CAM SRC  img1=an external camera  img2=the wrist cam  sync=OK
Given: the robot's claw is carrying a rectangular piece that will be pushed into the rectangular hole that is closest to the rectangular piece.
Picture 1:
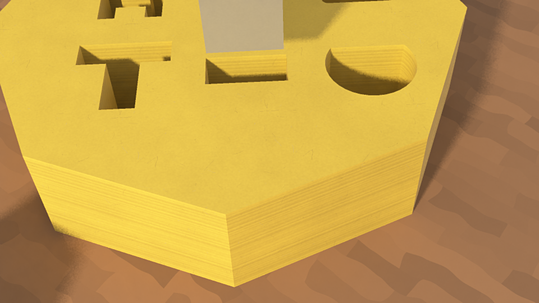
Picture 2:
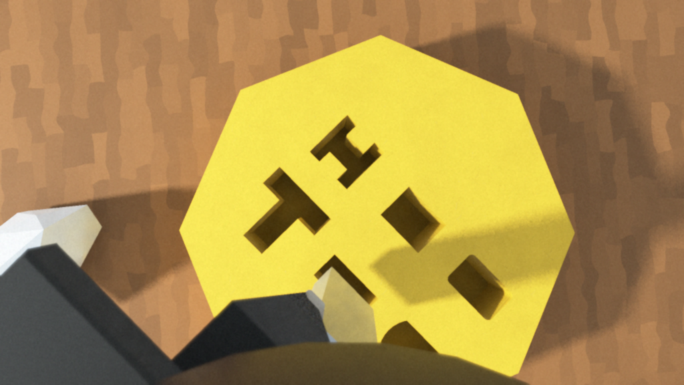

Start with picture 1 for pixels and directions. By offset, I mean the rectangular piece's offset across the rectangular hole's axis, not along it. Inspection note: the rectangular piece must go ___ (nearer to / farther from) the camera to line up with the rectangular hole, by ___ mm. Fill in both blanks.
Farther from, 2.3 mm

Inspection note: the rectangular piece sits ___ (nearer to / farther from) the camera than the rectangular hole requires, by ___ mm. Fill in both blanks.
Nearer to, 2.3 mm

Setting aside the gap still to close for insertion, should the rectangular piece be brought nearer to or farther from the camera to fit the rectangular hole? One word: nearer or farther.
farther

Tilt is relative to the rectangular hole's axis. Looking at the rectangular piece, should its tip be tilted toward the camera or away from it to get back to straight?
toward

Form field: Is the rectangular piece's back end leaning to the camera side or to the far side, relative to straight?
The back end leans 4° to the camera side.

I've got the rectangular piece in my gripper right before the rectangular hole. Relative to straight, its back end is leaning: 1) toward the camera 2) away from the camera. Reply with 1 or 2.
1
